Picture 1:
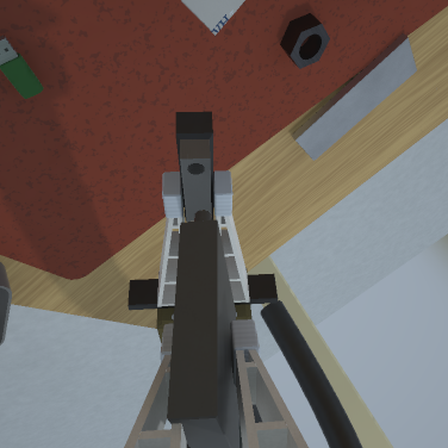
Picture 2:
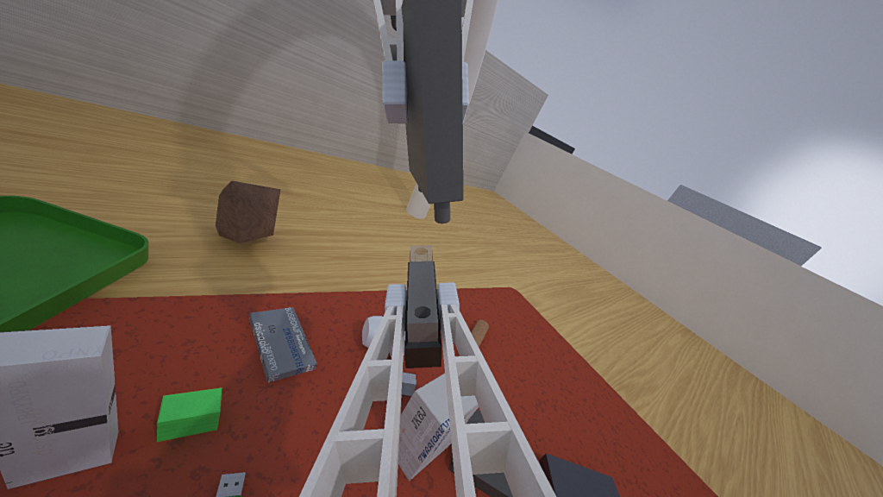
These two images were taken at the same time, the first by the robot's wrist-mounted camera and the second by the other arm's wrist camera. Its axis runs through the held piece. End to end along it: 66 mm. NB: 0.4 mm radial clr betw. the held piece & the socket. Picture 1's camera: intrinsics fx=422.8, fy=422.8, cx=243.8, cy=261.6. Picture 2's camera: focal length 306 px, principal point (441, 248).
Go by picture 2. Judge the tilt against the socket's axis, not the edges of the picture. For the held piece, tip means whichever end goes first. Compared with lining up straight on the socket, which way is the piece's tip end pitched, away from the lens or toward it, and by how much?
Toward the lens, 7°
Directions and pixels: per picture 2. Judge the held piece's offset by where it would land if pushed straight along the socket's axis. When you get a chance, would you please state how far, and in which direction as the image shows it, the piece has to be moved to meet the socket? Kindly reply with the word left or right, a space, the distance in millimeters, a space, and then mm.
left 4.7 mm
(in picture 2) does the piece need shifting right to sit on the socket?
no
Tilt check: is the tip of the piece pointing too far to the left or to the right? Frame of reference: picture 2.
right
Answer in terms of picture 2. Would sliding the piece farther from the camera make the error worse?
Yes
